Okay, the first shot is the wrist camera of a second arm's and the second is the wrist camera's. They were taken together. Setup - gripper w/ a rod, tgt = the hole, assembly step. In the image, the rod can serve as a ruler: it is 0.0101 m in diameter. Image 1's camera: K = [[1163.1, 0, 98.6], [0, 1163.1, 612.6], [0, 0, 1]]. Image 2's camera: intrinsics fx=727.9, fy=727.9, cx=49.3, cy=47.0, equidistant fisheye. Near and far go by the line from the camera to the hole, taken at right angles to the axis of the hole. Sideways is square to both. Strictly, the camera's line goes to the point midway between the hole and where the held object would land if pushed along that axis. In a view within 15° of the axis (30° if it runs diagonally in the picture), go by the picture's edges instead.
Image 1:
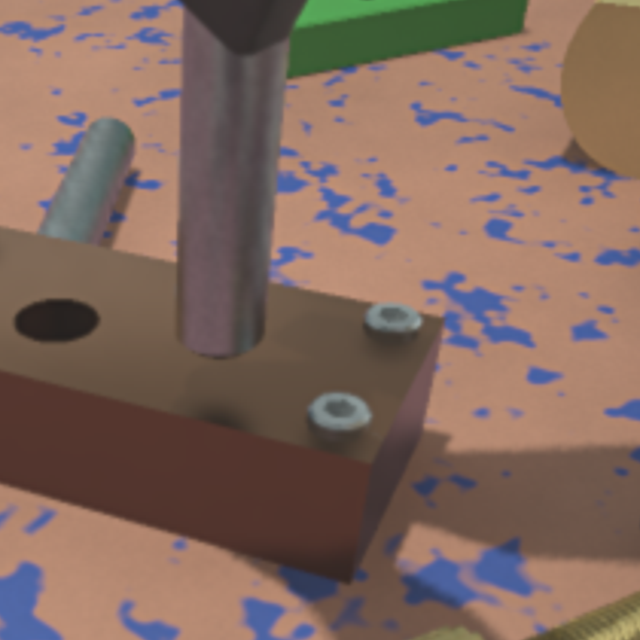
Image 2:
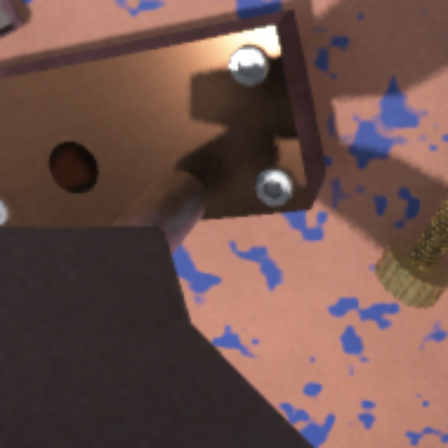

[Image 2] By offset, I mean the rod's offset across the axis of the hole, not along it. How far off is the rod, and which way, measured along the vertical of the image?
17.3 mm toward the bottom
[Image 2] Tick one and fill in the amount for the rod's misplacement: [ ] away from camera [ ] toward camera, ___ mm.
Toward camera, 17.3 mm
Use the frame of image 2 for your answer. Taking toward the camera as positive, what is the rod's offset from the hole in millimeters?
17.3 mm
